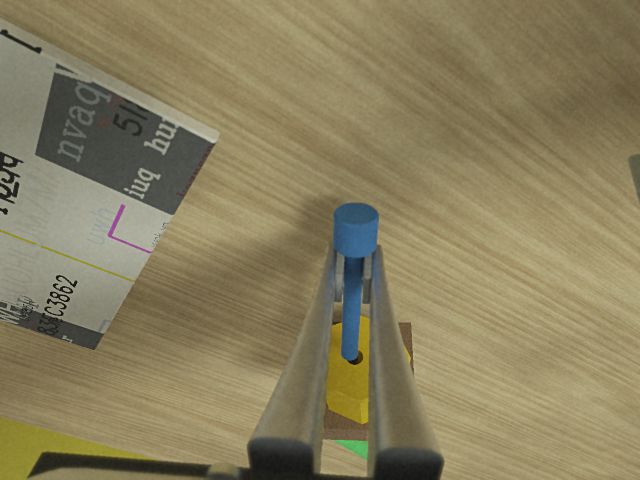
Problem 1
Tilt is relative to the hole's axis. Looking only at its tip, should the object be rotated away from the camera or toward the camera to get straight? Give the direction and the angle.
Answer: Away from the camera, 11.8°

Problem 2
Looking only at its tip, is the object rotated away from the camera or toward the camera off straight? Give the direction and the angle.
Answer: Toward the camera, 11.8°

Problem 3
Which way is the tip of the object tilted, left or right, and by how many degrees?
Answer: Left, 6.3 degrees

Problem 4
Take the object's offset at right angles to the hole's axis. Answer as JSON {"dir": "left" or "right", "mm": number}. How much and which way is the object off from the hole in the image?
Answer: {"dir": "left", "mm": 1.7}

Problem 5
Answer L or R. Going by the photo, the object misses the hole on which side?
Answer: L

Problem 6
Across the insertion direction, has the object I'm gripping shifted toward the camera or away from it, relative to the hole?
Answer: It has shifted toward the camera.

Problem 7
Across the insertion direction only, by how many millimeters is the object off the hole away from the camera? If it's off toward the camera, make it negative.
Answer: -1.0 mm
